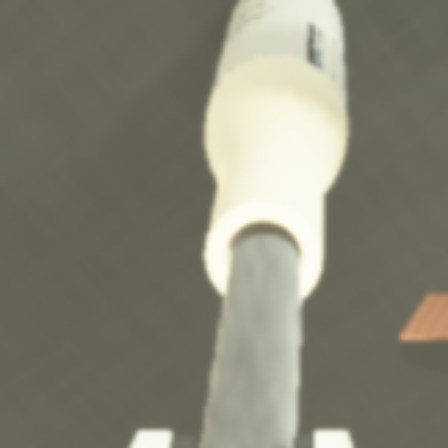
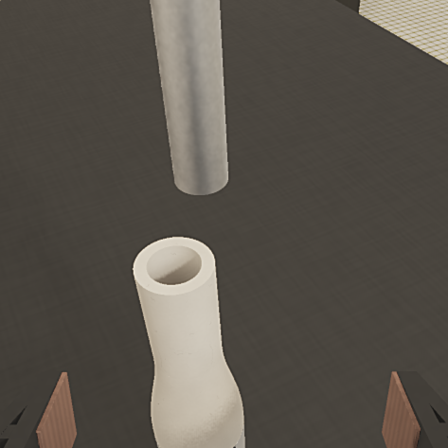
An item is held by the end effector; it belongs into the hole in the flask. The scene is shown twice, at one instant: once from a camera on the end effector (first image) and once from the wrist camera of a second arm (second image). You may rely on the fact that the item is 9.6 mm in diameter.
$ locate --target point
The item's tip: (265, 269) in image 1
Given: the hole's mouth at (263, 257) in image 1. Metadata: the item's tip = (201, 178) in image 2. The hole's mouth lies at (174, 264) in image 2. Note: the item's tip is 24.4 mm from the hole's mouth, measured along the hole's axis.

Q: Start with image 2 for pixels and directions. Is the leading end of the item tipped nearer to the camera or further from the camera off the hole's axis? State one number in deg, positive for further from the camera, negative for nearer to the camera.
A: 0
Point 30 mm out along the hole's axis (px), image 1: (255, 343)
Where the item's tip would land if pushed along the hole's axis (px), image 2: (210, 273)
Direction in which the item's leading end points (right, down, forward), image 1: [0.00, -0.55, 0.84]
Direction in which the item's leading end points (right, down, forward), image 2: [0.01, 0.69, 0.72]
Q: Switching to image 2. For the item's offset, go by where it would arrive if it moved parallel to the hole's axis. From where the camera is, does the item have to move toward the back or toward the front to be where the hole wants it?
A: back
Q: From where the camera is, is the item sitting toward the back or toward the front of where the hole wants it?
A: front
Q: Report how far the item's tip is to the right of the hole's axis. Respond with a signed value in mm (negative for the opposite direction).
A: 7.3
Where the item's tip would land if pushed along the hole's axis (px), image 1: (271, 205)
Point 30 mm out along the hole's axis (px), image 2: (155, 144)
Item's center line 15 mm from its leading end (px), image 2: (194, 101)
